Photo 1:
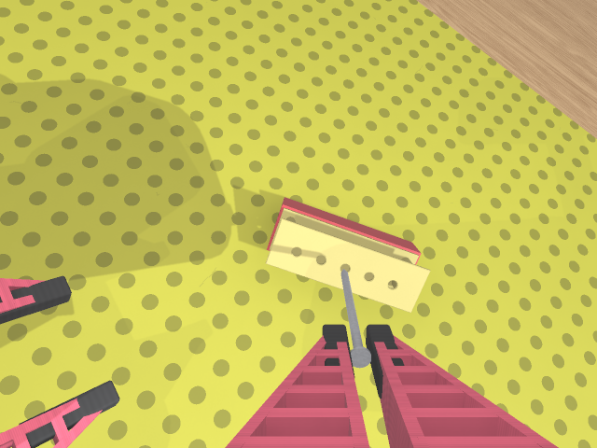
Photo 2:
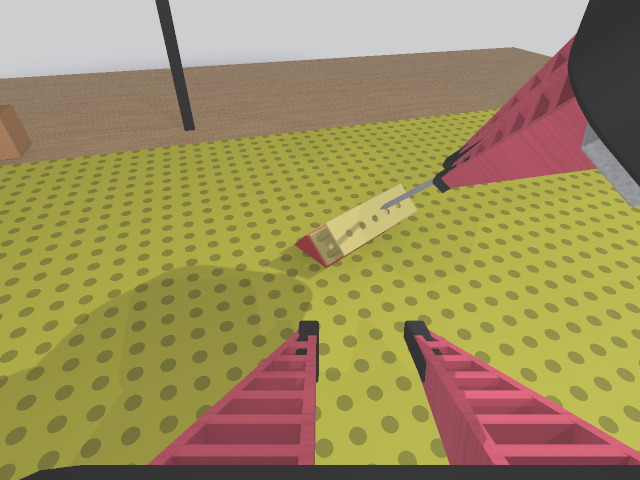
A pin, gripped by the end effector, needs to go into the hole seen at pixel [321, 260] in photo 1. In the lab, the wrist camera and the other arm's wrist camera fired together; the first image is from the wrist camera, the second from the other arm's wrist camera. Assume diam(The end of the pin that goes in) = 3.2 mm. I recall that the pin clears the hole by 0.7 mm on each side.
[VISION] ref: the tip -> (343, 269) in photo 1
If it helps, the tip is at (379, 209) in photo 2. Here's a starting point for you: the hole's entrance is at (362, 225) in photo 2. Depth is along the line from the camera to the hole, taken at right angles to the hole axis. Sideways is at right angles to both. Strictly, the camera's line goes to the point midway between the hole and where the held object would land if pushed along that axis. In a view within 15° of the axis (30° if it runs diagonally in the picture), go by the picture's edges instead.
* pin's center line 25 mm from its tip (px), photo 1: (348, 295)
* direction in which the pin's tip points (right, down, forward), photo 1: [0.00, -0.32, 0.95]
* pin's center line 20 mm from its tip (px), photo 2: (400, 198)
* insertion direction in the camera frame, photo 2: [-0.44, 0.31, 0.84]
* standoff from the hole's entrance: 11.8 mm
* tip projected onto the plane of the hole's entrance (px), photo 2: (369, 216)
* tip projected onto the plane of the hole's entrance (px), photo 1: (341, 260)

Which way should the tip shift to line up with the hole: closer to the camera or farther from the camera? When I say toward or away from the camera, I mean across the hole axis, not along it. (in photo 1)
closer

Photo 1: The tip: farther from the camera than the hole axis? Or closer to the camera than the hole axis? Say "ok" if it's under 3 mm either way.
ok

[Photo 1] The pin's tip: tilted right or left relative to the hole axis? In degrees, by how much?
1° right

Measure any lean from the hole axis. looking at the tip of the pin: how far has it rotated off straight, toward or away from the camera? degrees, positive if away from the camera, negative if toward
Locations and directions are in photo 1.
-4°

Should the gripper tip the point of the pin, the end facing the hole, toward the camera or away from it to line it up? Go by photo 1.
Away from it
